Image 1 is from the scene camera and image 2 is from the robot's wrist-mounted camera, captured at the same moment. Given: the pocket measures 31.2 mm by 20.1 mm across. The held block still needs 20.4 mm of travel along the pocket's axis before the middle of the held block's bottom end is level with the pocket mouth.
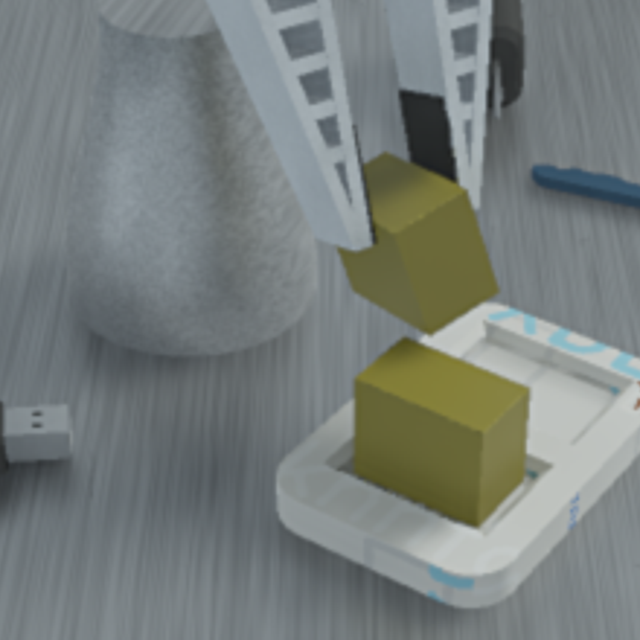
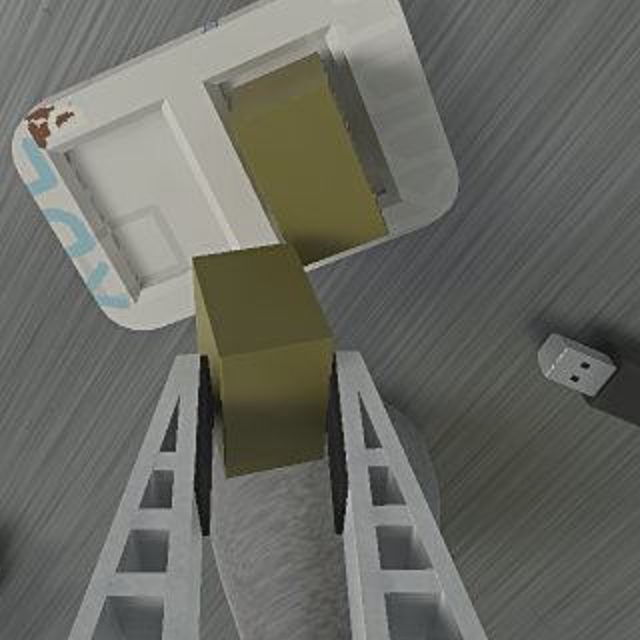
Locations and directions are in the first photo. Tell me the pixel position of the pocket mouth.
(526, 380)
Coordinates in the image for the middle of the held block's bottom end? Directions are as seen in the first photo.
(425, 293)
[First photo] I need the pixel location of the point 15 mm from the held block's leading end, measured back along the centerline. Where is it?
(401, 224)
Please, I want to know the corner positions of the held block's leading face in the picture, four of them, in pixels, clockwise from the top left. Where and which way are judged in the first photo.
(353, 292), (420, 250), (500, 293), (430, 338)
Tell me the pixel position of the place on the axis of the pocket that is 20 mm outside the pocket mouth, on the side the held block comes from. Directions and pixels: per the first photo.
(533, 293)
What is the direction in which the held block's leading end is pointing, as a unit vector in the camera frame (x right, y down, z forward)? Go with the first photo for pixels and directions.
[0.27, 0.73, 0.63]
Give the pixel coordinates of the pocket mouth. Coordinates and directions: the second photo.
(149, 208)
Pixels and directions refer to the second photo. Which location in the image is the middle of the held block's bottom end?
(242, 311)
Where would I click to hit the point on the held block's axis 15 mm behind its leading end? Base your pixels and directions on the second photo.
(264, 377)
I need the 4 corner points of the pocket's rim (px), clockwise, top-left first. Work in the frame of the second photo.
(60, 156), (160, 112), (233, 257), (140, 293)
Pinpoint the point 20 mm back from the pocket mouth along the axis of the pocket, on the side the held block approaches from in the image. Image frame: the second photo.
(134, 257)
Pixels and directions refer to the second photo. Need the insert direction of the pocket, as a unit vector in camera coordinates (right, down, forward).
[0.02, -0.44, 0.90]
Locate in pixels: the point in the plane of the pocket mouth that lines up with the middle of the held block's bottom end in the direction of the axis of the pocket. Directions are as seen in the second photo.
(244, 255)
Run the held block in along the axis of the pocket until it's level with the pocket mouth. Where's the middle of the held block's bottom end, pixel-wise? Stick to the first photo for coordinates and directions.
(422, 381)
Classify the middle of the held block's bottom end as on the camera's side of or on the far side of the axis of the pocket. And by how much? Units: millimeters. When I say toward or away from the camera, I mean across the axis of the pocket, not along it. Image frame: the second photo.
6.8 mm to the far side
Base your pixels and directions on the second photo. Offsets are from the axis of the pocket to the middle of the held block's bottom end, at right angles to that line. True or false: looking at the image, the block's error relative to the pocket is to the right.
True
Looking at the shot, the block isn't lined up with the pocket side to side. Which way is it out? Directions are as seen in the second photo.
Right
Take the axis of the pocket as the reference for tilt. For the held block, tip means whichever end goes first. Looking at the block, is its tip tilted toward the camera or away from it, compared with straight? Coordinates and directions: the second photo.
toward
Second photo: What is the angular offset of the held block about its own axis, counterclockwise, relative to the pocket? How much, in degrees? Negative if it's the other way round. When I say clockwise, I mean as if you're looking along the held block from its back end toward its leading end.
-22
